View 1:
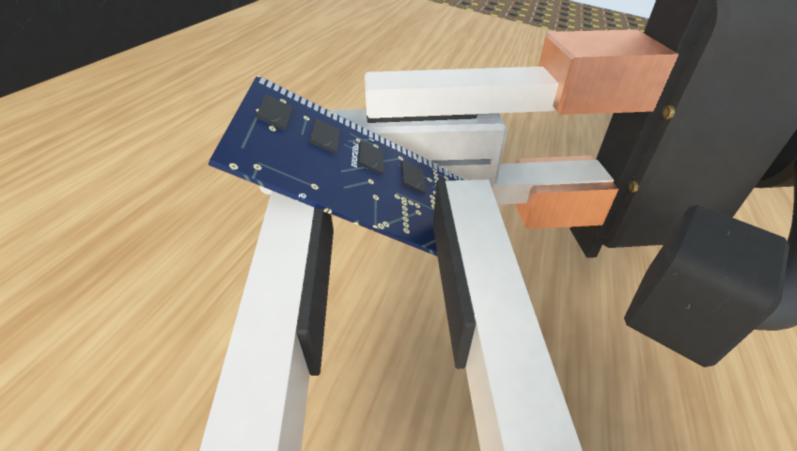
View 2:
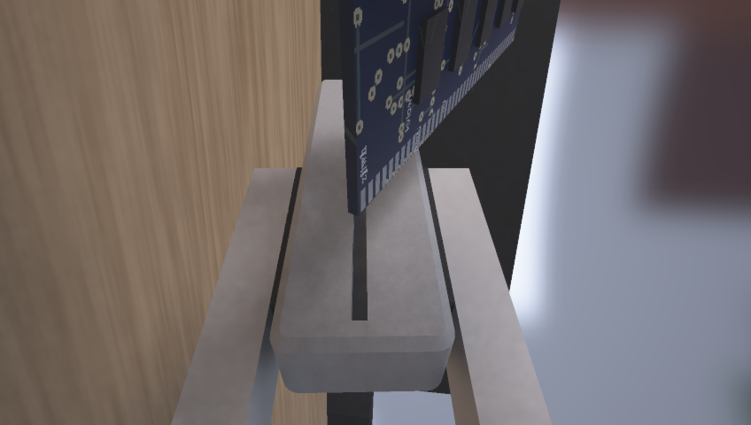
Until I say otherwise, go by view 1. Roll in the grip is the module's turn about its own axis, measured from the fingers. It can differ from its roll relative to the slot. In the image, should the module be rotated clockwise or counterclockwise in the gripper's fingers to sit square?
counterclockwise
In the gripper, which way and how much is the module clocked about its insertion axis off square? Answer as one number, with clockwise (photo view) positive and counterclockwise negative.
31°
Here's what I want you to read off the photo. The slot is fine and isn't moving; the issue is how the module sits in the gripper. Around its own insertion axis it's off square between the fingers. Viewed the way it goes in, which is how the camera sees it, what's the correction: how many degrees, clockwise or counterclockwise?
31 degrees counterclockwise
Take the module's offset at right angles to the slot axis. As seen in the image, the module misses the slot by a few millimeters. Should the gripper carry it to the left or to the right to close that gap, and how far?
To the left, 1.5 mm
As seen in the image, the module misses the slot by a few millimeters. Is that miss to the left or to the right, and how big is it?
To the right, 1.5 mm
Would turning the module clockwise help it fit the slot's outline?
No.
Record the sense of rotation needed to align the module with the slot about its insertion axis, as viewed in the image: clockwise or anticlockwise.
anticlockwise
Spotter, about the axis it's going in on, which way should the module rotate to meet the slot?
Counterclockwise
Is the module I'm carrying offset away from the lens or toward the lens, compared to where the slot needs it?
It's offset toward the lens.
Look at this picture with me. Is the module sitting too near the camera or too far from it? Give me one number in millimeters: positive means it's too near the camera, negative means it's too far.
+20.6 mm
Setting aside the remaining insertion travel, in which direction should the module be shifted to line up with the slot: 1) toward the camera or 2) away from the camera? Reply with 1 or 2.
2
